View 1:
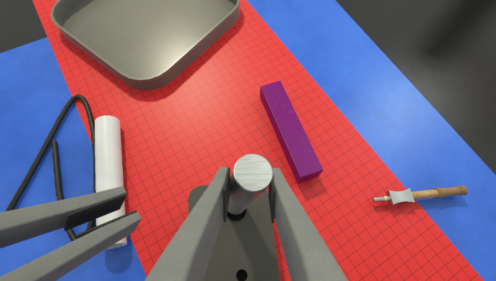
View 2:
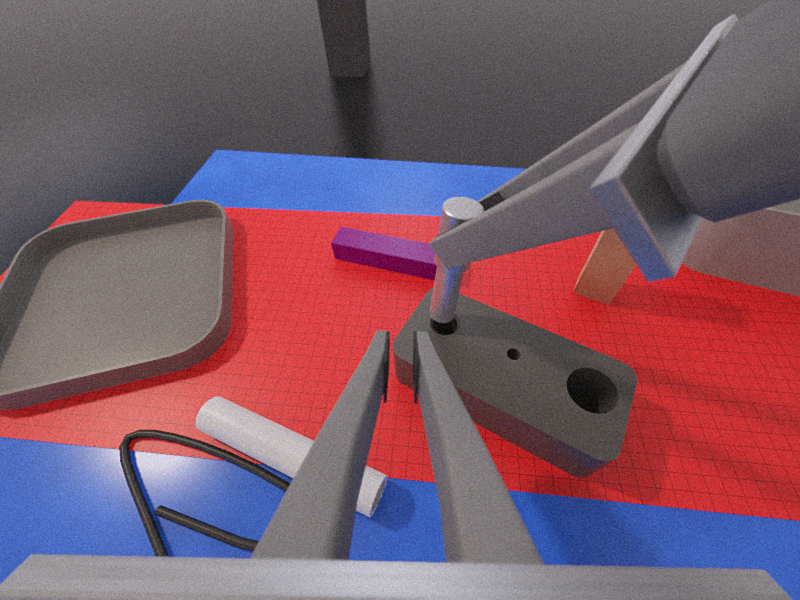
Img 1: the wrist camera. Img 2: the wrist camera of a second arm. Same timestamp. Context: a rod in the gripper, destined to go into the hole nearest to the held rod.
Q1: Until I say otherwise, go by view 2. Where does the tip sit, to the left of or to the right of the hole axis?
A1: Left
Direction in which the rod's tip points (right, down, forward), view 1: [-0.17, 0.41, 0.90]
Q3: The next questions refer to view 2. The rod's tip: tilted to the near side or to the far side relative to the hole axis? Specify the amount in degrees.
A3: 8° to the near side
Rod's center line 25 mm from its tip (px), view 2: (447, 284)
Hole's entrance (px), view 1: (235, 209)
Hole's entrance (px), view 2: (445, 322)
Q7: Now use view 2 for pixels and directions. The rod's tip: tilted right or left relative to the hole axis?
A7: Left
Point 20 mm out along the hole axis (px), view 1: (234, 204)
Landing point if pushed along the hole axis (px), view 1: (235, 205)
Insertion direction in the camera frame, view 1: [-0.01, 0.41, 0.91]
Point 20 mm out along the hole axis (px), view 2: (447, 303)
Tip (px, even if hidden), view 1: (235, 204)
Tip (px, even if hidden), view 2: (441, 314)
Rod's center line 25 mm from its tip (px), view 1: (240, 196)
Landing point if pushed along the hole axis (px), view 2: (441, 320)
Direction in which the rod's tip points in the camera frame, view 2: [-0.06, 0.71, 0.71]
